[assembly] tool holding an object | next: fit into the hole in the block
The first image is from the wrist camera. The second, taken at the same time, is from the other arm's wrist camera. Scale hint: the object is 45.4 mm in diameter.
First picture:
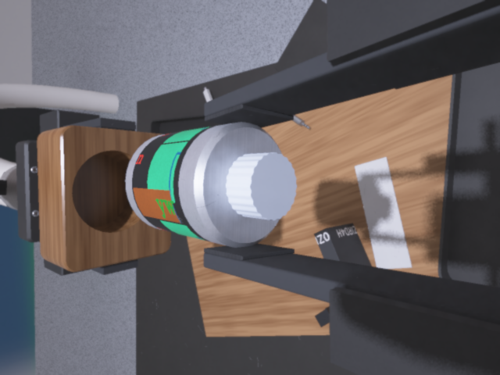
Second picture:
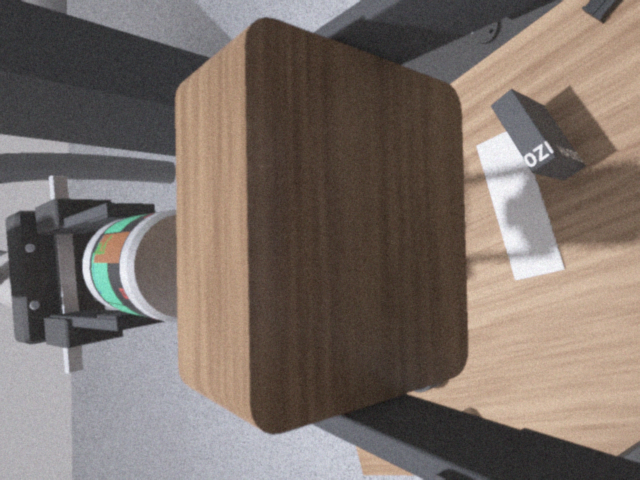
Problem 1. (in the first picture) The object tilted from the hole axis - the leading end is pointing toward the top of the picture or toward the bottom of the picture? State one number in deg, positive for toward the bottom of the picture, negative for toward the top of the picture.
-0.5

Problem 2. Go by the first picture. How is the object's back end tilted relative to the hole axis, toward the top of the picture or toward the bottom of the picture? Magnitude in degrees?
0.5° down

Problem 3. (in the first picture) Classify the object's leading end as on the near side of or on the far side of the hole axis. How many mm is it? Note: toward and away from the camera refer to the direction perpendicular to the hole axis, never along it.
4.0 mm to the near side

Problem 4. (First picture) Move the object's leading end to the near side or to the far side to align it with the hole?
Far side

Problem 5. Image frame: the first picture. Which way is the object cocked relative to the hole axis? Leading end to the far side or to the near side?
Far side

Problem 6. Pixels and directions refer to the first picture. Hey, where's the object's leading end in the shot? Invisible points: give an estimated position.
(170, 182)

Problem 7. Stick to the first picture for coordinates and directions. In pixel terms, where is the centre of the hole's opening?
(115, 191)

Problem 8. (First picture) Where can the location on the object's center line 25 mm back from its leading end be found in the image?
(200, 183)

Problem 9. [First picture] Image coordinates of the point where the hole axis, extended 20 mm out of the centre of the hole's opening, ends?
(132, 192)

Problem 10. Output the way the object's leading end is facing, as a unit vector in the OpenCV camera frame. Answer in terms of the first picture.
[-0.68, -0.03, 0.73]

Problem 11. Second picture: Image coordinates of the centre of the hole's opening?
(274, 244)

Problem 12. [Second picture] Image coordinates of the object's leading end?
(186, 265)

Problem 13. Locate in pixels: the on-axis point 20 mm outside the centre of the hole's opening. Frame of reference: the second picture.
(242, 246)

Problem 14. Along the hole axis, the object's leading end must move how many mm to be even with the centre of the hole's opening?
60.3 mm

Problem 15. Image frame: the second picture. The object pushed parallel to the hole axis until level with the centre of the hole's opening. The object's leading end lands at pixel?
(265, 268)

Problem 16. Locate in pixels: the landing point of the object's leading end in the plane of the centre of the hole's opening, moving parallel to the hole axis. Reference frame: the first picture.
(109, 180)
